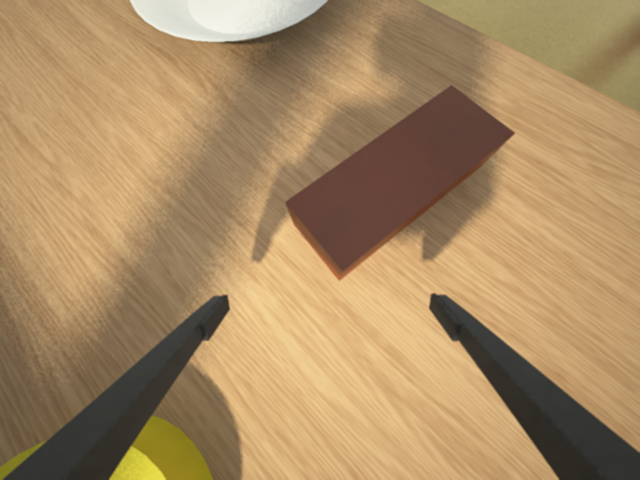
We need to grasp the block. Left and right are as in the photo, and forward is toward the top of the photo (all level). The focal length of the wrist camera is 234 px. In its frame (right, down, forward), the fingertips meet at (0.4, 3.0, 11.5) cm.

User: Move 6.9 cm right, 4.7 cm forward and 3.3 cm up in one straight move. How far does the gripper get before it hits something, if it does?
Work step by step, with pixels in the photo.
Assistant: Path of the gripper's tip: (328, 301) to (497, 178)
Height above the table: 2.6 cm to 5.9 cm
Nothing is in the way.
Answer: All the way

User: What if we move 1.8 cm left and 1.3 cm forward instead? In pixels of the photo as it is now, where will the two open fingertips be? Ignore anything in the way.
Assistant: (197, 275) and (389, 273)
